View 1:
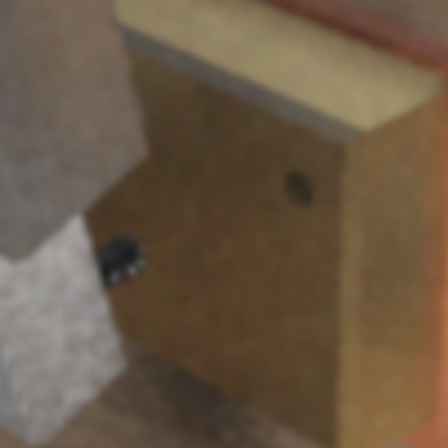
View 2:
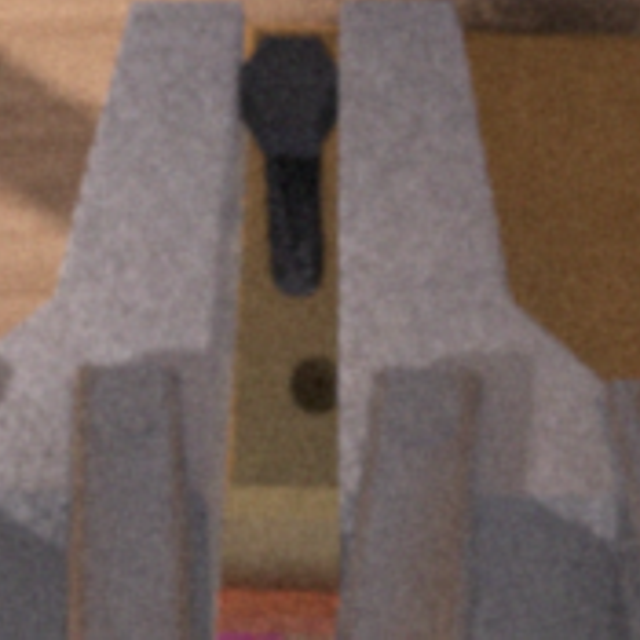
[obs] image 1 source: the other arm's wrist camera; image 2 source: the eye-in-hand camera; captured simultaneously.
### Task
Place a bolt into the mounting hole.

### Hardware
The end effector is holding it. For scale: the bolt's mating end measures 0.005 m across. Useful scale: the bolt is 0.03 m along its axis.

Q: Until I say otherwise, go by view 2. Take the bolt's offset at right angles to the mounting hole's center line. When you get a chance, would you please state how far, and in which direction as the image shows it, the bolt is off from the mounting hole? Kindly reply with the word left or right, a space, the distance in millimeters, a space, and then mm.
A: left 2.3 mm
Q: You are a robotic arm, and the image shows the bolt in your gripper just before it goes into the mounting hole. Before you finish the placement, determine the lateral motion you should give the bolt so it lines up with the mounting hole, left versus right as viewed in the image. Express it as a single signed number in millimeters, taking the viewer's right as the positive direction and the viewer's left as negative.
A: +2.3 mm
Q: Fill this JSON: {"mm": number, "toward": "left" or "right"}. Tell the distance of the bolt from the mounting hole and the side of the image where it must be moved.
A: {"mm": 2.3, "toward": "right"}
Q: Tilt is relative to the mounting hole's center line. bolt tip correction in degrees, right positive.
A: -2.2
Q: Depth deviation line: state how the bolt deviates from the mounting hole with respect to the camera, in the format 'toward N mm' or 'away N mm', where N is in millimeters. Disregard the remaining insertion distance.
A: toward 4.6 mm
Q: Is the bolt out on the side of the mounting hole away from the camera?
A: No
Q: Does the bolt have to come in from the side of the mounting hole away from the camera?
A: No
